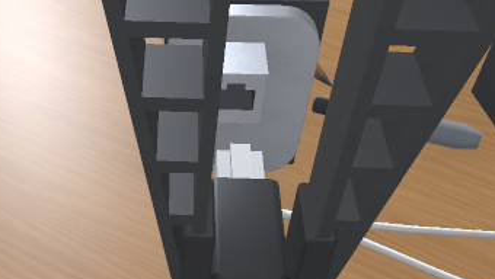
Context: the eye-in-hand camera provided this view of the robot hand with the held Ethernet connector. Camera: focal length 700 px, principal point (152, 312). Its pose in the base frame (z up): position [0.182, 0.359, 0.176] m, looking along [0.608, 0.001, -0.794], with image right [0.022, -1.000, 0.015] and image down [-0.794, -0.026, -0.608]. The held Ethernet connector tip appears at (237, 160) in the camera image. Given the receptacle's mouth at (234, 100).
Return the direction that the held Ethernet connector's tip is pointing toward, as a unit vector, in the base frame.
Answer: [1.00, -0.01, -0.02]

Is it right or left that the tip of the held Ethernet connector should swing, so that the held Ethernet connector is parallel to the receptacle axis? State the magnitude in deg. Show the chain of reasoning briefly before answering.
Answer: Tip at (237, 160)
30 mm back along its center line: (243, 243)
If it were straight, that would be at (244, 245)
The difference has a component of 1.2 px left
At about 4.33 px/mm, that's 1.2 / 4.33 = 0.3 mm
Its back end leans asin(0.3 / 30) = 1° that way, so its tip points right
So: 1° left

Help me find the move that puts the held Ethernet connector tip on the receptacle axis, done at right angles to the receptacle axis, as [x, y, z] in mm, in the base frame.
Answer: [0.0, -2.3, -10.9]

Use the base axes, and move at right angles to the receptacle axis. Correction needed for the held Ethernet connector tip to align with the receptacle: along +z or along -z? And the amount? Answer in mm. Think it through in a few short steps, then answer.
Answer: Move right ≈ 0.4 mm, along [0.00, -0.99, 0.17]
Move to the far side ≈ 11.1 mm, along [0.00, -0.17, -0.99]
z: 0.4 × 0.17 + 11.1 × -0.99 = -10.9 mm
So: 10.9 mm -z

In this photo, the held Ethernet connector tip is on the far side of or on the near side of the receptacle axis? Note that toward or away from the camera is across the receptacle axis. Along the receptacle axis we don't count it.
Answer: near side
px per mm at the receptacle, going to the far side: 2.7
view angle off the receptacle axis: 36°
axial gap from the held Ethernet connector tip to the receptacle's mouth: 41.0 mm
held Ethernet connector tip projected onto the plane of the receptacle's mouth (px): (230, 68)
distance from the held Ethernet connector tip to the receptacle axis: 11.1 mm
